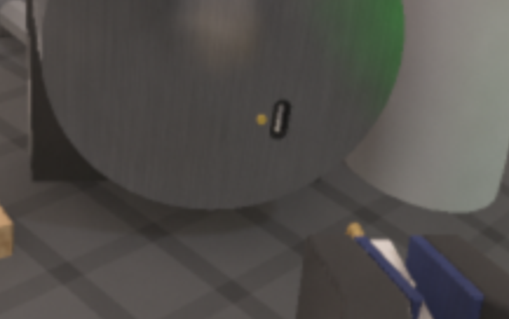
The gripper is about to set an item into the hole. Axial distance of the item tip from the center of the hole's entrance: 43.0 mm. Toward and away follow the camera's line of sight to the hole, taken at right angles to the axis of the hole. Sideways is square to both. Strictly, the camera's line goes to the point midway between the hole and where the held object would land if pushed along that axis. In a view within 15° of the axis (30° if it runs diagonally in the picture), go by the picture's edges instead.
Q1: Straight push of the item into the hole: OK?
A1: Yes. It's lined up and straight, so push it straight in.

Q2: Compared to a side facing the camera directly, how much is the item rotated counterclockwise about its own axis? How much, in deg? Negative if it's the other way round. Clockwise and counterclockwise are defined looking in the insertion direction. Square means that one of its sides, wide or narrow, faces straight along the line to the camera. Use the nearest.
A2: -35
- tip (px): (349, 241)
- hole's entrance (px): (280, 119)
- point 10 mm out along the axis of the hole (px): (294, 143)
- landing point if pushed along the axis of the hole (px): (281, 119)
